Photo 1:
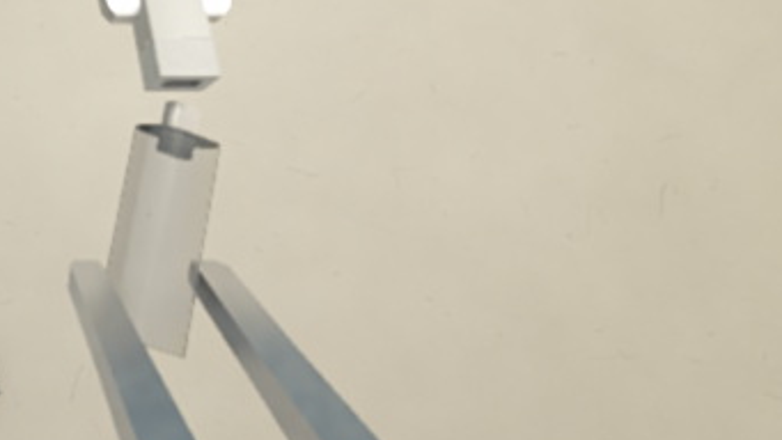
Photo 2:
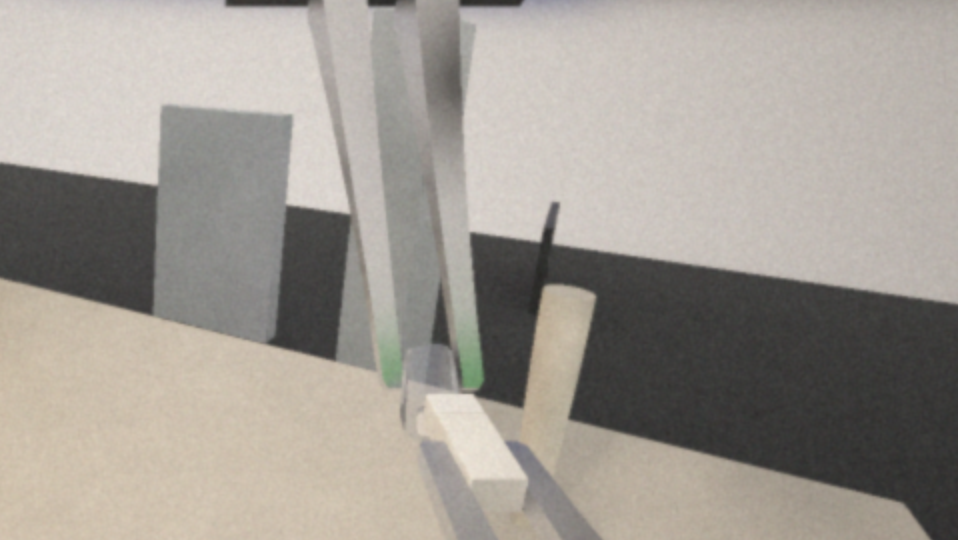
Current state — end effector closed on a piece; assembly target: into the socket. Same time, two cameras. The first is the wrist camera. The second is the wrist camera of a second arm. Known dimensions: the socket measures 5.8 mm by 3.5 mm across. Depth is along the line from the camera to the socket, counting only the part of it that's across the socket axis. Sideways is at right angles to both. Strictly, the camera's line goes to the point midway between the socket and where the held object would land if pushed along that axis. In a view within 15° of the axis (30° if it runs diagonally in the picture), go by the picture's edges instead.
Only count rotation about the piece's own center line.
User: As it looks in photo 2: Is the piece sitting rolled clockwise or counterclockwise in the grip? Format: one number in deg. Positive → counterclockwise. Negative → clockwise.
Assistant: +16

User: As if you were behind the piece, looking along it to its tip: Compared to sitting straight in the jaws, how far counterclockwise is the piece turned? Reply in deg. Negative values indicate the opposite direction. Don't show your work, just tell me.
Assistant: -16

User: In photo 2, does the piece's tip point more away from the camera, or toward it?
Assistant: toward

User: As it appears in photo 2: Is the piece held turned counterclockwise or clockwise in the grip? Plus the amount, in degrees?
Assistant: 16 deg counterclockwise

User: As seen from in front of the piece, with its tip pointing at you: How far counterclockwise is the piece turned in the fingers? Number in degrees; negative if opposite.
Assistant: +16
